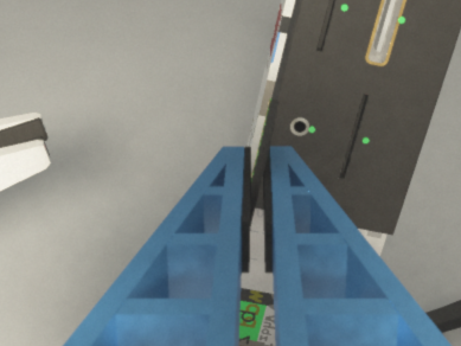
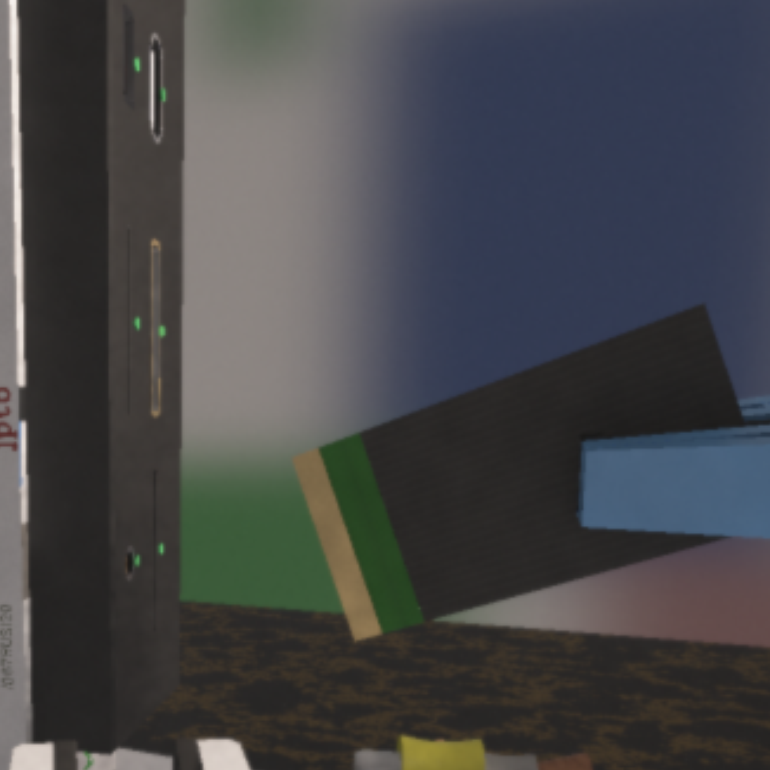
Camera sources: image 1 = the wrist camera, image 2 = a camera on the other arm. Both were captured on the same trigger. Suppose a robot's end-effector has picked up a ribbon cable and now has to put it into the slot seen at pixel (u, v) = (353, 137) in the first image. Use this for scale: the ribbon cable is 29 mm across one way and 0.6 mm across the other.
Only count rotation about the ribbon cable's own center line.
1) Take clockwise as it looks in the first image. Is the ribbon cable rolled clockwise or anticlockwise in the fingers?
clockwise
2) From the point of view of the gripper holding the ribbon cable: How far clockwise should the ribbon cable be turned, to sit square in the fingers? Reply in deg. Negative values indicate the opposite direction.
-13.4
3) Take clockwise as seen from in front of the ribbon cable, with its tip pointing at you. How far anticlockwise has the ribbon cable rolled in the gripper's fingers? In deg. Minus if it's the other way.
13.4
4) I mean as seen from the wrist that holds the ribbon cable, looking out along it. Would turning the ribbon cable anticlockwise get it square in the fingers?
yes
